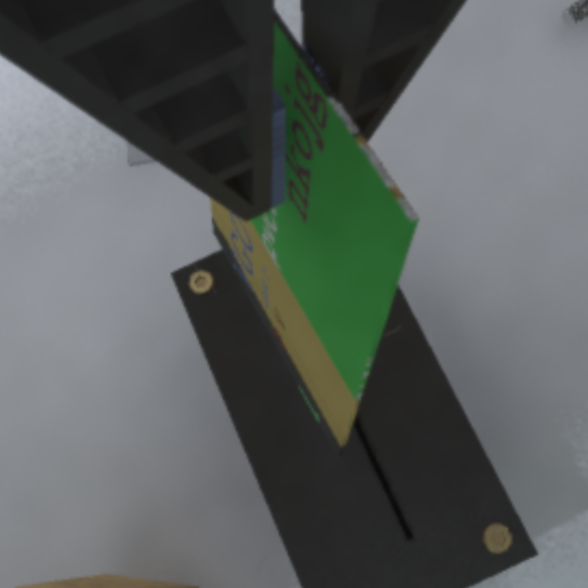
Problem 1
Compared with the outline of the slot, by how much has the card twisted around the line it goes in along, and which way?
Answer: Anticlockwise, 4°.
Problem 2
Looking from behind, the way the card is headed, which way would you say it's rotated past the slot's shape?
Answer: Counterclockwise.
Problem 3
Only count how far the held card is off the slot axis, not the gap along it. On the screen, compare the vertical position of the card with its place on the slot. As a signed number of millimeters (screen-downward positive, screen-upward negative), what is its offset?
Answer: -13.4 mm
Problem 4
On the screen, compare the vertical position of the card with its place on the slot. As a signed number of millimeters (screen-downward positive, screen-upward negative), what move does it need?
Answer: +13.4 mm
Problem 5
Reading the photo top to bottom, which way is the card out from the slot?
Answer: Toward the top
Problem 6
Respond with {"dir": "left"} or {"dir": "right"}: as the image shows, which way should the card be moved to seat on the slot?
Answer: {"dir": "right"}
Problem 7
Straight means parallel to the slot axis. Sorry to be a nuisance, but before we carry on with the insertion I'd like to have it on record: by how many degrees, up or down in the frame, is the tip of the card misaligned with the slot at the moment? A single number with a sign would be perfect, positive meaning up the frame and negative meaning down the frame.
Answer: -10°
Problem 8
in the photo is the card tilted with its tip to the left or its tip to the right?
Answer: left
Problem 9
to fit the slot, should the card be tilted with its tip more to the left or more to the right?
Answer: right
